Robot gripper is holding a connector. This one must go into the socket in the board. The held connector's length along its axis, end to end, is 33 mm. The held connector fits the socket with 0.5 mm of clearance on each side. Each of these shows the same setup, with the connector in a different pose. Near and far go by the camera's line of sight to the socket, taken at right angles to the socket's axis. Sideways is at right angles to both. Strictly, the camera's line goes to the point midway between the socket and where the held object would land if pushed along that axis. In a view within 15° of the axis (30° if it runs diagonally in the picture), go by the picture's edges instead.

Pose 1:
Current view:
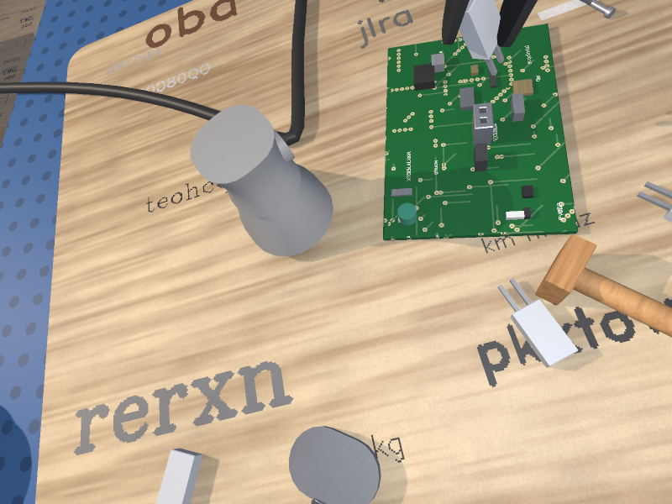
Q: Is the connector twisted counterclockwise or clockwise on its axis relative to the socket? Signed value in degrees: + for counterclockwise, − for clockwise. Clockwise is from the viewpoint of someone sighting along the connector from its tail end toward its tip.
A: -31

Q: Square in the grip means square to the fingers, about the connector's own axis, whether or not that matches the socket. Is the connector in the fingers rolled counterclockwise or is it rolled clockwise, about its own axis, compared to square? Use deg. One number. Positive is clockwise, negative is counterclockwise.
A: +31

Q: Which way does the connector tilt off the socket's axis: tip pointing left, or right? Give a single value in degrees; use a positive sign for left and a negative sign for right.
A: -20
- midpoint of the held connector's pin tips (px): (498, 67)
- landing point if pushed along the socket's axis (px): (491, 114)

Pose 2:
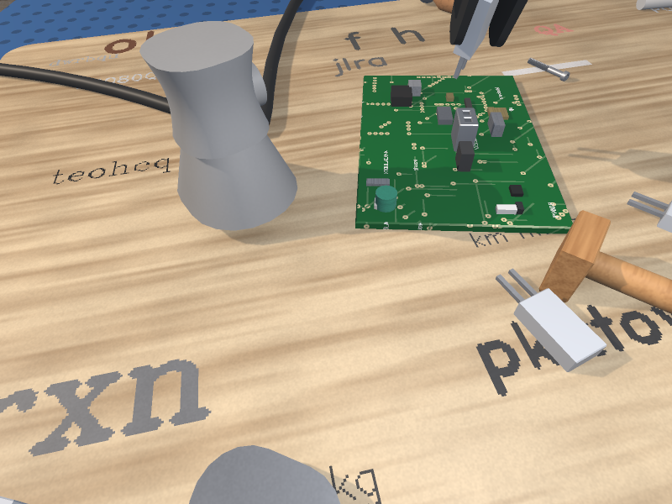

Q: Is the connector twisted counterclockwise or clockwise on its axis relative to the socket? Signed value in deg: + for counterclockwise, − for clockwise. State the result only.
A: -29

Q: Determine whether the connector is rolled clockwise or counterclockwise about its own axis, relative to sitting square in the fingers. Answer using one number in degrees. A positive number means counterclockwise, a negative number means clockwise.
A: -29

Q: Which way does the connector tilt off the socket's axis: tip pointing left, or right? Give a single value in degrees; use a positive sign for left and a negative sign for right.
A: +7
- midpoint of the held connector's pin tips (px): (459, 72)
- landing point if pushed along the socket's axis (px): (450, 117)

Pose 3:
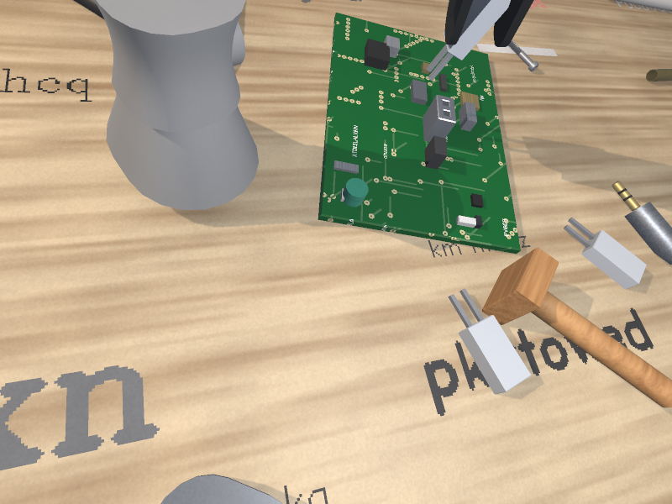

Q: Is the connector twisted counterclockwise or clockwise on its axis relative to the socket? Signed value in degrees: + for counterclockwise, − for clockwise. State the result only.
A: 0

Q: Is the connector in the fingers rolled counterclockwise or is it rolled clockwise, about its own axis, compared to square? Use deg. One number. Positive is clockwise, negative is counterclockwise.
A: -4

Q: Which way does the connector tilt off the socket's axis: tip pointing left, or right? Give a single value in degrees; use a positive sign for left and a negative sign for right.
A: +11
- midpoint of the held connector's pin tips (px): (429, 74)
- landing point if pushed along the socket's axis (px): (418, 93)

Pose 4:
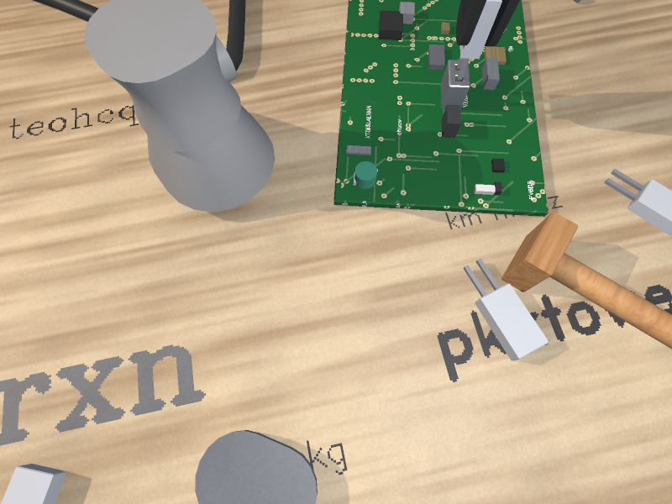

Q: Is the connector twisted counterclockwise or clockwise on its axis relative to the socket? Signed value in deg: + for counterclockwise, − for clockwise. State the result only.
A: 0

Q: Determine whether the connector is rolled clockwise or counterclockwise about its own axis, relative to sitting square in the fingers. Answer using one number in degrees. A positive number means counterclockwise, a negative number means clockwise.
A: 0

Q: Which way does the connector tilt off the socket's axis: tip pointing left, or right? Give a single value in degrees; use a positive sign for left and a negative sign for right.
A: 0
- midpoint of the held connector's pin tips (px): (459, 72)
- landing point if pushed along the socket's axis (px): (459, 72)
